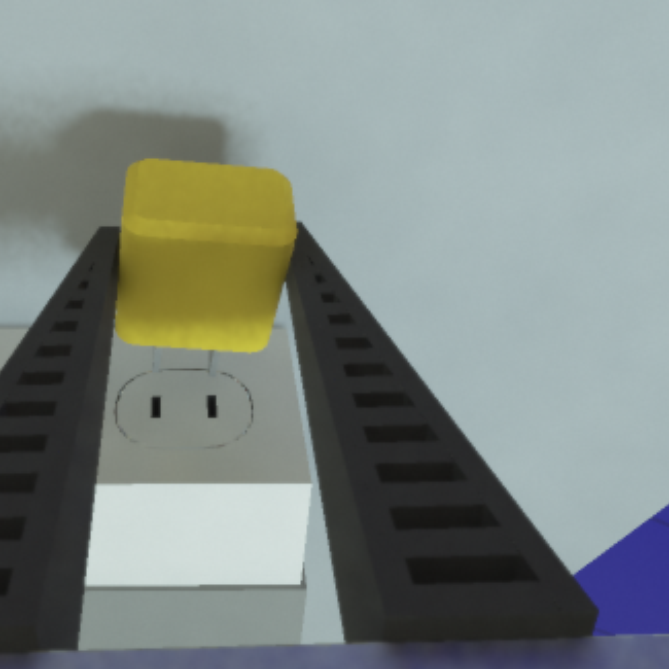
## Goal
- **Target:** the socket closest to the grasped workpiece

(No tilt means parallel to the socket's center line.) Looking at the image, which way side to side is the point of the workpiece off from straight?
Left
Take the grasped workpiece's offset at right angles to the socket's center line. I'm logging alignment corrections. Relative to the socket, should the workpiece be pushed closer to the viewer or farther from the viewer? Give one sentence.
It should be pushed closer to the viewer.
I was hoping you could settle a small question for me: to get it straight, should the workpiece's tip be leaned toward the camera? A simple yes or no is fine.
Yes
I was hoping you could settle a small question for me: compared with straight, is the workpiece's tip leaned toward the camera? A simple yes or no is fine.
No
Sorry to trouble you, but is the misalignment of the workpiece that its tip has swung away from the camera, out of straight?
Yes
